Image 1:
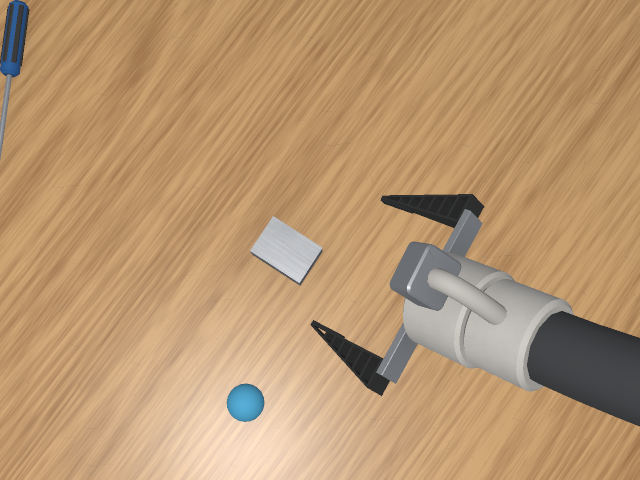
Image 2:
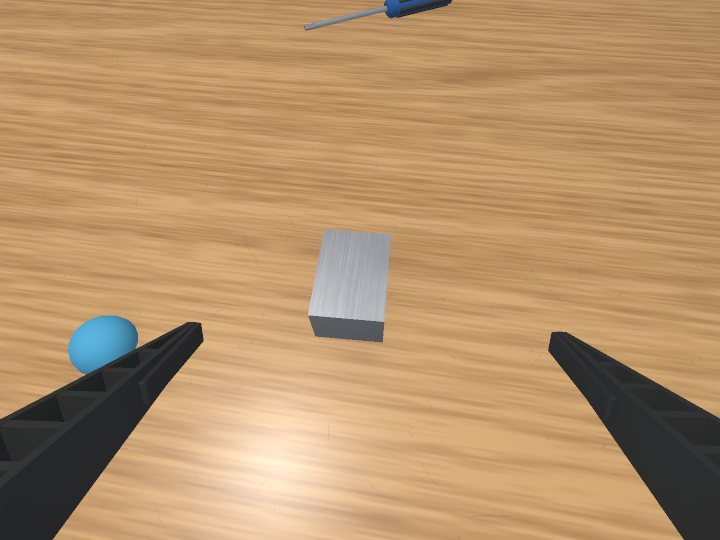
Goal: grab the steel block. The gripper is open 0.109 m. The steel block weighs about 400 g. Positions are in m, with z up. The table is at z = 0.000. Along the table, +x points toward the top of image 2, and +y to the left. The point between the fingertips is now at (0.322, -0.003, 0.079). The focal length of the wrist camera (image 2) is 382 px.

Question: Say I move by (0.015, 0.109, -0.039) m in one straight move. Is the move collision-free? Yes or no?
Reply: Yes

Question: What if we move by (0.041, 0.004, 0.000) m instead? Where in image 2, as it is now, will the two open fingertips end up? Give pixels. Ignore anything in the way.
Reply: (216, 229) and (511, 234)

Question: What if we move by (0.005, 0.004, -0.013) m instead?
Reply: (209, 332) and (519, 341)

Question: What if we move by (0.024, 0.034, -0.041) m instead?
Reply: (173, 315) and (419, 321)

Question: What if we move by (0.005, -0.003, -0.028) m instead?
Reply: (239, 345) and (523, 353)
